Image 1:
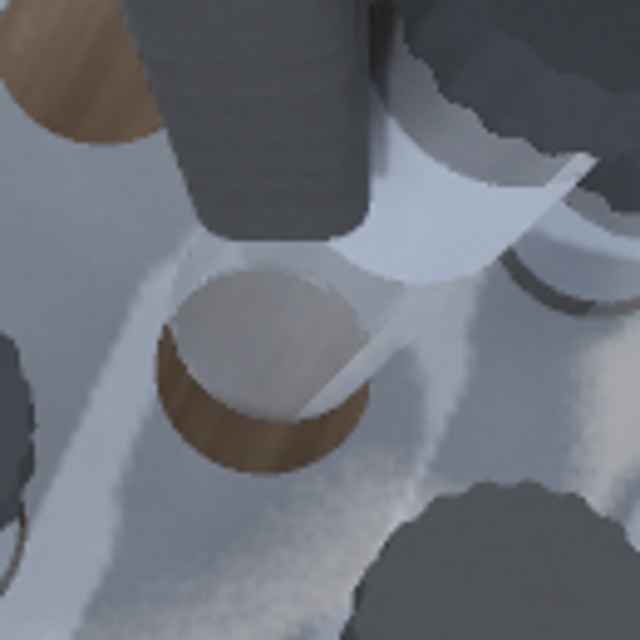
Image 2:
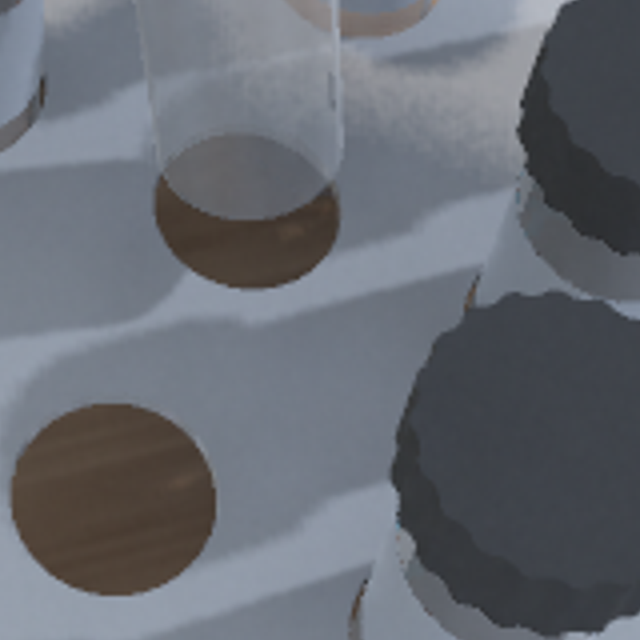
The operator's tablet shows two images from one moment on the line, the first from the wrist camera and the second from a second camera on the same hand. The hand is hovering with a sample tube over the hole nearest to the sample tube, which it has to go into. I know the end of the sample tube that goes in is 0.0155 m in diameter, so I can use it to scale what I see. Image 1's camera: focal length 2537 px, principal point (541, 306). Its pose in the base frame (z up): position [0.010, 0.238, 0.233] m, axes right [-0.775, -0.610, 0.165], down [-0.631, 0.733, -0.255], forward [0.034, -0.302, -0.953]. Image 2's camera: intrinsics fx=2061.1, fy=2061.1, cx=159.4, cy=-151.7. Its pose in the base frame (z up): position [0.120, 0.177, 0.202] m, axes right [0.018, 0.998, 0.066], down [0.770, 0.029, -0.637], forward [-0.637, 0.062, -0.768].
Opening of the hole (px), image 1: (264, 367)
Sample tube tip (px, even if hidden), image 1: (272, 320)
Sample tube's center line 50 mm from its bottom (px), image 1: (498, 59)
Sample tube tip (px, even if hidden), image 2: (250, 150)
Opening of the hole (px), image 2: (247, 204)
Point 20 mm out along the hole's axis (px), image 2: (272, 78)
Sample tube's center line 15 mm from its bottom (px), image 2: (239, 32)
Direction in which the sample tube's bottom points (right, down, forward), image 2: [0.09, 0.72, 0.69]
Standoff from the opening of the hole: 10.1 mm
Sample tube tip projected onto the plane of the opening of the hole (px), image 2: (238, 211)
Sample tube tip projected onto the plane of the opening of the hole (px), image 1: (264, 353)
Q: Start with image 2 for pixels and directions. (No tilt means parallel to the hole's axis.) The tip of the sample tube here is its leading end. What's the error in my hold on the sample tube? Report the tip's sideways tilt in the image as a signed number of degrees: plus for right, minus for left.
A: 9.8°
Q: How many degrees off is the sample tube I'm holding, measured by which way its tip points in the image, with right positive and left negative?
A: 9.8°
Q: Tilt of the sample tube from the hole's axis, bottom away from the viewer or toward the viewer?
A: Toward
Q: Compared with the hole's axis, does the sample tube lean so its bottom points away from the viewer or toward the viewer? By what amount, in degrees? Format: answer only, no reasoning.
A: Toward, 4.5 deg
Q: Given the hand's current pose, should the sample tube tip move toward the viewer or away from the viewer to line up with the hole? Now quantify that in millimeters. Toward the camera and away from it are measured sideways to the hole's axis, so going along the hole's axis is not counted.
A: Away, 0.9 mm
